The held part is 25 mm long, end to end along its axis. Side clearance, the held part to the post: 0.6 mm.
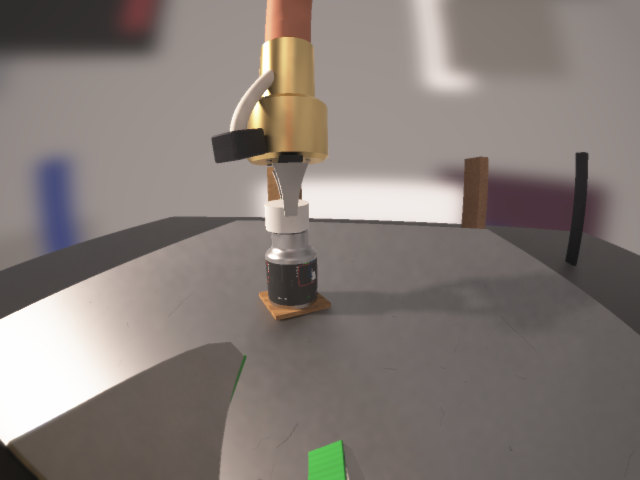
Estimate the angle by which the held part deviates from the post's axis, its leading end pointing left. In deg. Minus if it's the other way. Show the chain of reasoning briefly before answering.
Leading end at (287, 227)
10 mm back along its center line: (287, 217)
If it were straight, that would be at (287, 217)
The difference has a component of 0.0 px right
At about 0.99 px/mm, that's 0.0 / 0.99 = 0.0 mm
Its back end leans asin(0.0 / 10) = 0° that way
=> 0
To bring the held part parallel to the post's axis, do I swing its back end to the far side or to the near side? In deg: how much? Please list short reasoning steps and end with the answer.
If it were straight, the held part would be seen about 79° from end-on
It's seen about 74° from end-on
Its back end leans 79 - 74 = 5° to the near side, so its leading end points to the far side
=> Far side, 5°
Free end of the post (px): (290, 229)
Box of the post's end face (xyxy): [272, 226, 308, 233]
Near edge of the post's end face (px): (290, 233)
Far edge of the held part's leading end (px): (287, 221)
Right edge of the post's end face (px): (308, 229)
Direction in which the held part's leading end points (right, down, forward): [0.00, 0.95, 0.32]
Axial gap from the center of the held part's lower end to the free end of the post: 2.6 mm
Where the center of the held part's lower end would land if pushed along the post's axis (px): (287, 229)
